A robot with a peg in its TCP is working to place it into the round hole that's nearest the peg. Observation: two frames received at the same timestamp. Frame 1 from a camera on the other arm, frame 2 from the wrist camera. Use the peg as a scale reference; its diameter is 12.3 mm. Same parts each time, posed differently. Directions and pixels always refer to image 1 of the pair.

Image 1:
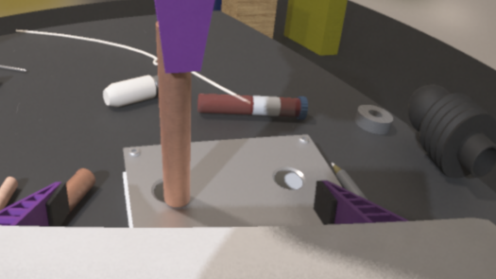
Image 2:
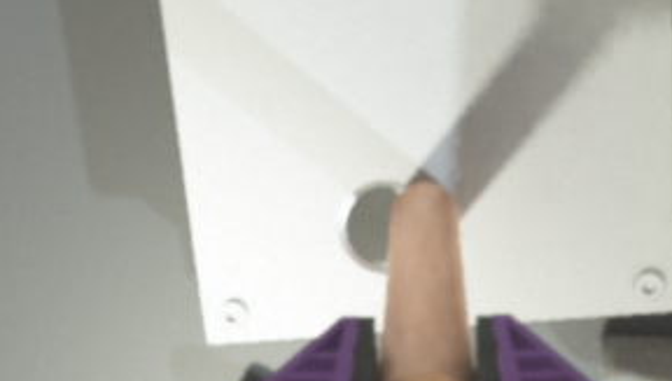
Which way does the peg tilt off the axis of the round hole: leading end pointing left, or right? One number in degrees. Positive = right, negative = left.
3
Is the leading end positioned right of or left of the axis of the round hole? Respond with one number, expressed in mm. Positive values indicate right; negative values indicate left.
3.8
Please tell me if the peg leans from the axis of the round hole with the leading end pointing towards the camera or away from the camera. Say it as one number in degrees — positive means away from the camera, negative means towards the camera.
1
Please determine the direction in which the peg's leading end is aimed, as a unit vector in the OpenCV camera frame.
[-0.01, 0.72, 0.70]
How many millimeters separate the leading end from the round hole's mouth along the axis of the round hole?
0.4 mm

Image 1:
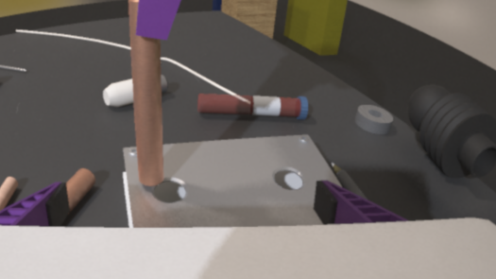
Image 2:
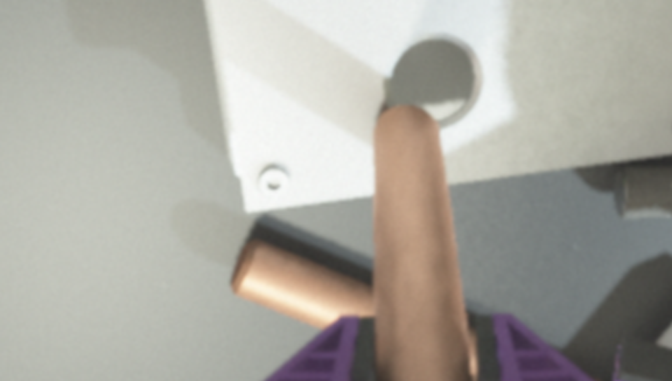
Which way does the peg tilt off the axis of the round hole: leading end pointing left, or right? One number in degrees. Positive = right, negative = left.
2
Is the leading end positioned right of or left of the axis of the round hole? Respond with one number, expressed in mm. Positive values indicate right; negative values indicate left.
-9.0
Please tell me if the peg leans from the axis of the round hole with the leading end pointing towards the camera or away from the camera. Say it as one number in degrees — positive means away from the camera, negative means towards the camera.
-8
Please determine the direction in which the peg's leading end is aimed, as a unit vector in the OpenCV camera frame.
[-0.01, 0.82, 0.57]
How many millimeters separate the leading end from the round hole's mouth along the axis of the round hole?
1.9 mm

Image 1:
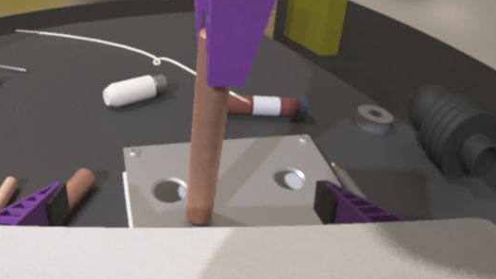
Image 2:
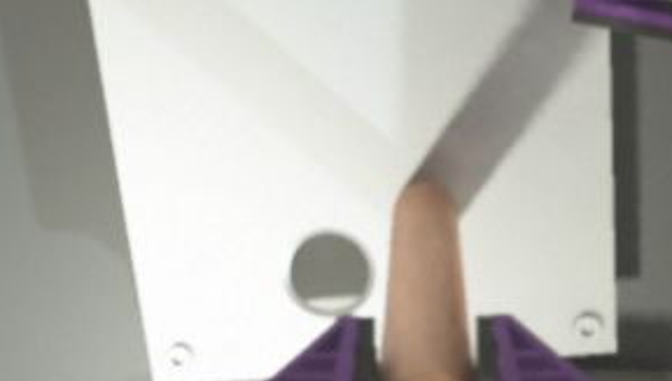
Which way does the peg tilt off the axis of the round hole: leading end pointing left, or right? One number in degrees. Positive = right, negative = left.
0
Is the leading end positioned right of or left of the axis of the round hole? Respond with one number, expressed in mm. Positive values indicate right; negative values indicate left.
14.6
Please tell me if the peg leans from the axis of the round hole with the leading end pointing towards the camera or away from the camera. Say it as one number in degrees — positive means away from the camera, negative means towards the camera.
0
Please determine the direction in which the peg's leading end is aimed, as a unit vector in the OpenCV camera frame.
[-0.06, 0.73, 0.68]
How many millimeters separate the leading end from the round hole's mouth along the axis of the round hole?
0.2 mm

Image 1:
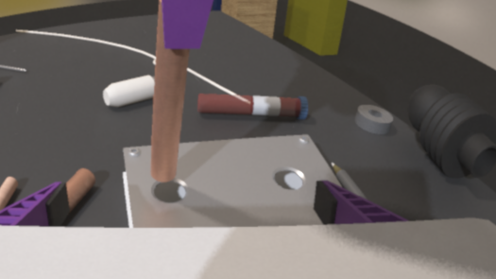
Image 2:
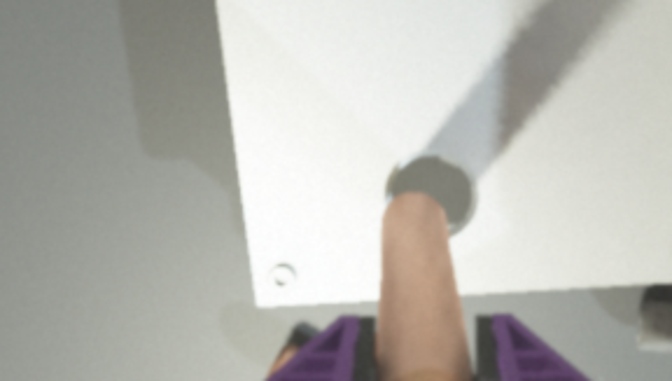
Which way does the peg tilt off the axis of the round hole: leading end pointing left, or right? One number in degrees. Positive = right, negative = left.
-2
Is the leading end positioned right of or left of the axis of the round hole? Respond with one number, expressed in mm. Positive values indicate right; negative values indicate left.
-3.4
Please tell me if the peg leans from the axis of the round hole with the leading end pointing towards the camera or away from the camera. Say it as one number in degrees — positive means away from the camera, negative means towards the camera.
4
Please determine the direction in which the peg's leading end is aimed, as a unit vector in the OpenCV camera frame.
[-0.10, 0.68, 0.73]
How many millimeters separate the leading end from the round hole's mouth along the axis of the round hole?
7.5 mm

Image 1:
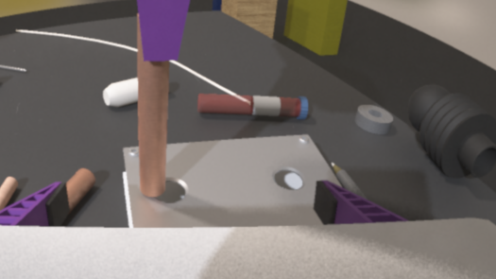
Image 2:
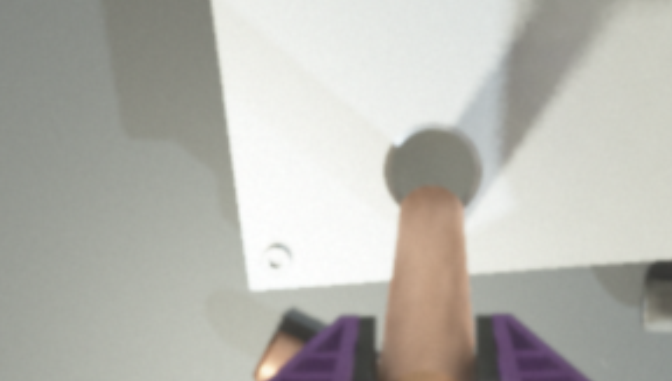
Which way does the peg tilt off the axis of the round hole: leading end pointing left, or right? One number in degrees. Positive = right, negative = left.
0
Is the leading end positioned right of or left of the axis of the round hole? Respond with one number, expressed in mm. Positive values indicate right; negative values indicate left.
-8.3
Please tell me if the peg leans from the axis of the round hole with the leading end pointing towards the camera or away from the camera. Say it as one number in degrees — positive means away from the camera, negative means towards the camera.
-1
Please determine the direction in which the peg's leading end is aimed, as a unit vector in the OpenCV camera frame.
[-0.06, 0.74, 0.67]
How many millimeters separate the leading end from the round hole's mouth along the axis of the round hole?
0.2 mm

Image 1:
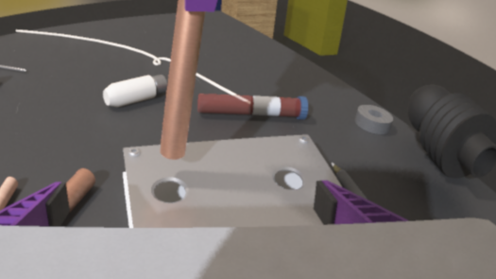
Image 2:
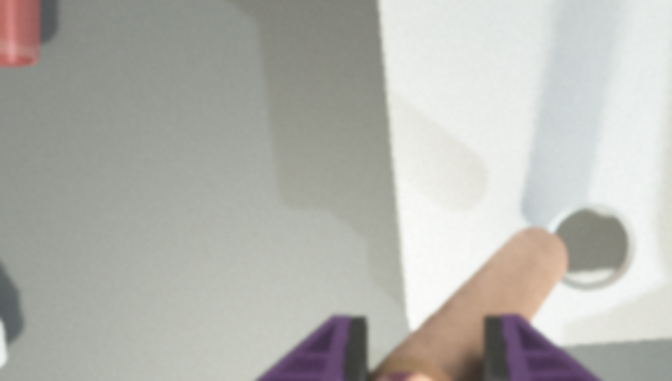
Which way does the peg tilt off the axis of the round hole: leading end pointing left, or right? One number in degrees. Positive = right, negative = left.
-5
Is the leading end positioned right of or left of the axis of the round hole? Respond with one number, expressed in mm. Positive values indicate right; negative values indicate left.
0.6
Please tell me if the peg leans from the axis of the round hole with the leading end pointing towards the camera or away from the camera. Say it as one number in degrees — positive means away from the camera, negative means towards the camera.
-16
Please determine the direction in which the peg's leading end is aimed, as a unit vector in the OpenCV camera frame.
[-0.13, 0.88, 0.45]
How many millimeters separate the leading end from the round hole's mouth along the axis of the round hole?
11.9 mm
